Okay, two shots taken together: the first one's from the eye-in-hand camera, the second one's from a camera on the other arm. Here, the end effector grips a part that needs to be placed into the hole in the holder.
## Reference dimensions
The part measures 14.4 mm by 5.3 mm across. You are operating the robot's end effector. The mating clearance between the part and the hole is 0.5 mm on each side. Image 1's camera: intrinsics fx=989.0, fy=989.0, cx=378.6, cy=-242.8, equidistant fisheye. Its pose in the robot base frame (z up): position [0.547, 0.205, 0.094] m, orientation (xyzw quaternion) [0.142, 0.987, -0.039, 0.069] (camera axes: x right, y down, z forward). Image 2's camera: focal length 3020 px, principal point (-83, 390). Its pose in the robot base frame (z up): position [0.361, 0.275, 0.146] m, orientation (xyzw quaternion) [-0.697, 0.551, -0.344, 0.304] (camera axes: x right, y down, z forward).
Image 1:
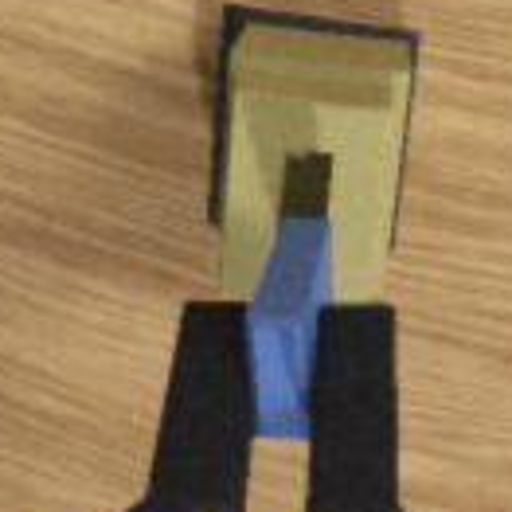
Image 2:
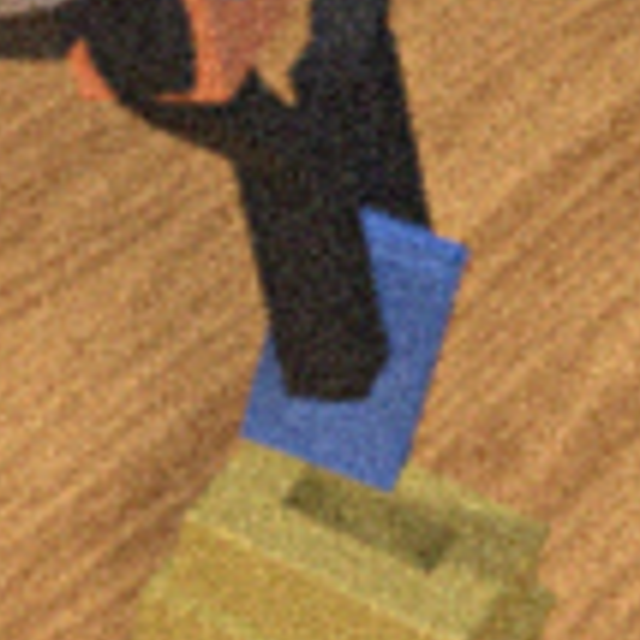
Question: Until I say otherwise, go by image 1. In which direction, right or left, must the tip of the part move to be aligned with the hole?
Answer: left
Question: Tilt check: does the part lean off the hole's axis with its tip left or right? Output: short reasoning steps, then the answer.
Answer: Tip at (310, 270)
20 mm back along its center line: (285, 355)
If it were straight, that would be at (295, 358)
The difference has a component of 10.8 px left
At about 10.29 px/mm, that's 10.8 / 10.29 = 1.0 mm
Its tail end leans asin(1.0 / 20) = 3° that way, so its tip points right
Answer: right
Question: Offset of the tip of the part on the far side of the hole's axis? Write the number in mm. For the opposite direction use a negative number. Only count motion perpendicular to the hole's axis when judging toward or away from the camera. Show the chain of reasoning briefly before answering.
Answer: Image 1: tip at (310, 270), hole at (302, 207)
Image 2: tip at (322, 453), hole at (369, 518)
Let g be the gap along the axis, d the offset away from image 1's camera, and s the offset to the right in image 1
s ≈ 2.4 mm
In image 1 it looks 7.2 mm out along the axis: 0.41 g + 0.91 d - 0.02 s = 7.2
In image 2 it looks 4.7 mm out along the axis: 0.73 g + 0.24 d - 0.64 s = 4.7
Solving: g = 7.0 mm, d = 4.8 mm
Answer: 4.8
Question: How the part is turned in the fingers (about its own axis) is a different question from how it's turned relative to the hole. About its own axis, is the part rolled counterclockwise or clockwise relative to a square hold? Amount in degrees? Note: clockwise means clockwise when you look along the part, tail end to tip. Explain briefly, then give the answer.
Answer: Across its tip, its midline runs from (294, 269) to (326, 270)
Square in the fingers, that would run from (294, 269) to (326, 270)
So it's rolled about 0°
Answer: 0°
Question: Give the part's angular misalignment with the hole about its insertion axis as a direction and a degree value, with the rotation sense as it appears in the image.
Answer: anticlockwise 7 deg
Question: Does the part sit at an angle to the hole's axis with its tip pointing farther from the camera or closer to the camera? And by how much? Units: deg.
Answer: 1° farther
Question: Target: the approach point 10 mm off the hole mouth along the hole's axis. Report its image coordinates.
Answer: (294, 242)
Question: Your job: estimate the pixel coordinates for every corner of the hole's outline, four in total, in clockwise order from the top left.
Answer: (281, 147), (334, 153), (322, 265), (271, 258)
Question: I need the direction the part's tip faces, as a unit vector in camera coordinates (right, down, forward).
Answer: [0.06, 0.06, 1.00]
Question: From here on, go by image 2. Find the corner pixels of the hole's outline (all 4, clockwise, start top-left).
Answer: (309, 464), (459, 534), (430, 574), (278, 503)
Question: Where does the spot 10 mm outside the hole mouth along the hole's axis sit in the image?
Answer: (388, 440)
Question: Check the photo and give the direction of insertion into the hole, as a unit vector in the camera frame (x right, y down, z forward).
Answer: [-0.07, 0.73, 0.68]
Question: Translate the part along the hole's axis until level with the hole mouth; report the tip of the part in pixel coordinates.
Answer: (310, 508)
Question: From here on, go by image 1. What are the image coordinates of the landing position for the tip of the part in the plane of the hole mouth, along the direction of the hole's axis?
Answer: (314, 245)
